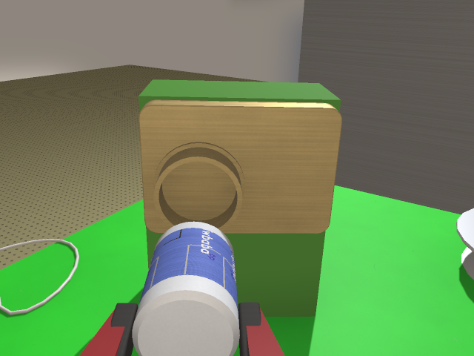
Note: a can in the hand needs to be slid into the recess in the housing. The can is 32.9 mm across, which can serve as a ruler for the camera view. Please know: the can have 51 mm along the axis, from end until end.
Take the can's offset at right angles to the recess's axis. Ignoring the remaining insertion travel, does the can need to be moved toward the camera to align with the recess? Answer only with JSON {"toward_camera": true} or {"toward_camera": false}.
{"toward_camera": true}
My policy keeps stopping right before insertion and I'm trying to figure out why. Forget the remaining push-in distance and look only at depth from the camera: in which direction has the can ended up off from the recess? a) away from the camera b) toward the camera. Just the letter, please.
a
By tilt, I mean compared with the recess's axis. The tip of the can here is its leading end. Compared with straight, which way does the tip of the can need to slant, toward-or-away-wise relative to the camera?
Toward the camera
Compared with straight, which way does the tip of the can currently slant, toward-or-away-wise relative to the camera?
Away from the camera
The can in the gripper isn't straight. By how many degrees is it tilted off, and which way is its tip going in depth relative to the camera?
2°, tip away from the camera
